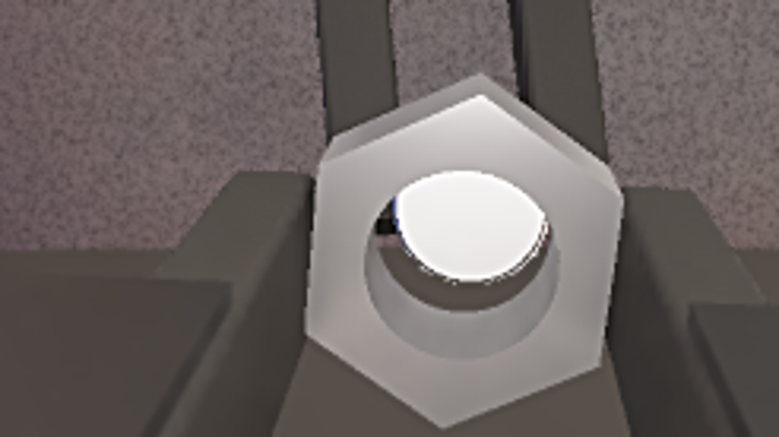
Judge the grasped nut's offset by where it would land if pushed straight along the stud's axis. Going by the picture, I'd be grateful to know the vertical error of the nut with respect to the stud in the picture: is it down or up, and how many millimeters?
Down, 2 mm

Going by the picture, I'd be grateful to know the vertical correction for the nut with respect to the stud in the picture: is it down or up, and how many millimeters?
Up, 2 mm

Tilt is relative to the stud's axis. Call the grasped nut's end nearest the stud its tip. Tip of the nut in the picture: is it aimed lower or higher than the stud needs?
higher

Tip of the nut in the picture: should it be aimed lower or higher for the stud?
lower

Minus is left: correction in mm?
1 mm
